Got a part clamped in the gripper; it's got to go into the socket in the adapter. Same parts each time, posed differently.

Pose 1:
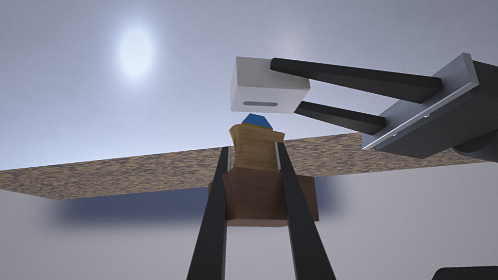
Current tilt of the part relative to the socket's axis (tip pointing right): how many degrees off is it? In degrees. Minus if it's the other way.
2
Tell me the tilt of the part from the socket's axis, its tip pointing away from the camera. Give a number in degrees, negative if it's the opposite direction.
1
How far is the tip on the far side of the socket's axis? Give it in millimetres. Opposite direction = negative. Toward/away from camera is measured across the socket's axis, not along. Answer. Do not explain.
-4.0
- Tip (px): [257, 115]
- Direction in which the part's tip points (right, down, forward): [-0.02, -0.92, 0.39]

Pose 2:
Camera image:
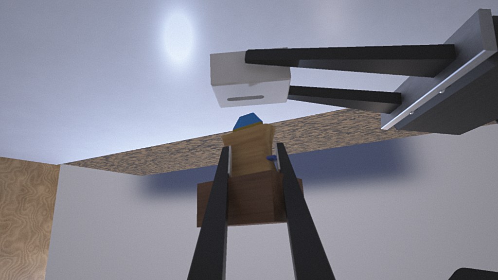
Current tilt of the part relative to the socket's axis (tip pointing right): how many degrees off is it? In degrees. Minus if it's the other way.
0
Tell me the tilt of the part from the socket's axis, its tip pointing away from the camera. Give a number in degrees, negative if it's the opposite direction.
2
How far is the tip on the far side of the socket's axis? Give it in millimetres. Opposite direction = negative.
2.3
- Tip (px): [246, 115]
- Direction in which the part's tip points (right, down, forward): [-0.05, -0.95, 0.32]

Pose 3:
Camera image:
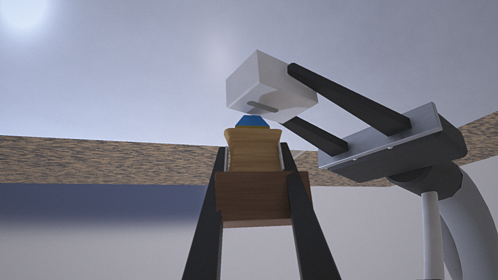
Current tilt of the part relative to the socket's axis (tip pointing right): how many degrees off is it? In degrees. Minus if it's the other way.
0
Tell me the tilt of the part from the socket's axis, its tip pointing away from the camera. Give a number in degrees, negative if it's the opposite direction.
1
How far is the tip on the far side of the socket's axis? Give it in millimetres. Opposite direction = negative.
9.4
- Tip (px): [251, 115]
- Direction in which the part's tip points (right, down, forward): [-0.06, -0.92, 0.39]

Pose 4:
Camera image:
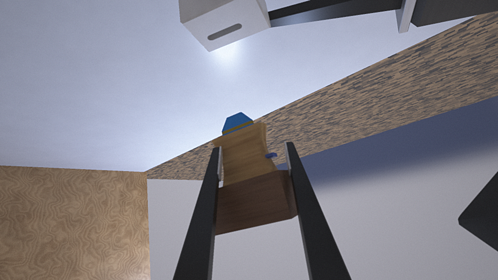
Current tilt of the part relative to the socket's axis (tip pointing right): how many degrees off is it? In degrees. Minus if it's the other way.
-6
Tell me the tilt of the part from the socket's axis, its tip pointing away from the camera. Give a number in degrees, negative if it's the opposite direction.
-5
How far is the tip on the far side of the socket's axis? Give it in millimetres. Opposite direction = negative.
17.7
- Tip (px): [234, 115]
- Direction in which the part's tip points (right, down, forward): [-0.25, -0.94, 0.22]
